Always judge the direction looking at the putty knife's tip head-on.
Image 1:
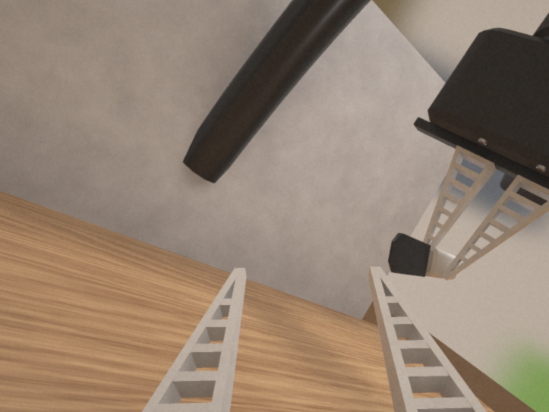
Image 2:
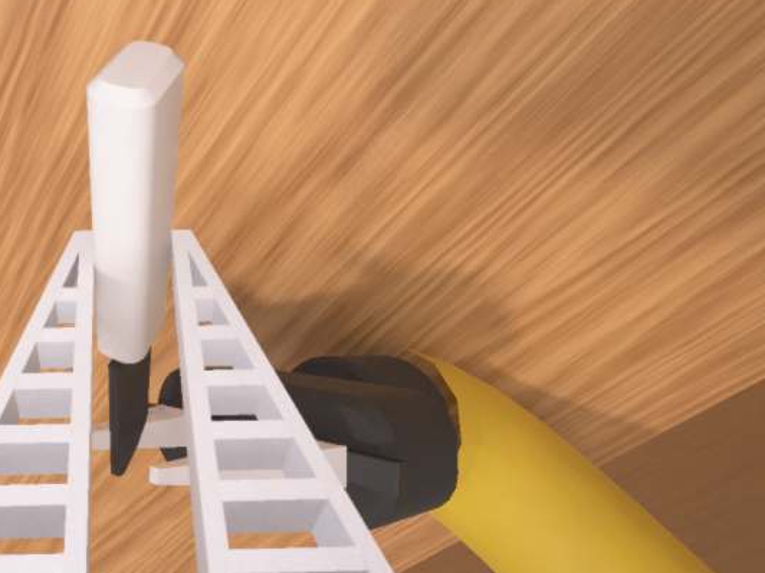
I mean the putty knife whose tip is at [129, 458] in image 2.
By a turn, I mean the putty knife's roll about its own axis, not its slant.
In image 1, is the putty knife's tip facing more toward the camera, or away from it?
toward
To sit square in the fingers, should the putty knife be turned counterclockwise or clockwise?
clockwise
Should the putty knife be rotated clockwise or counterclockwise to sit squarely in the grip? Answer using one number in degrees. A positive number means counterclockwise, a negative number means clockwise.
-26
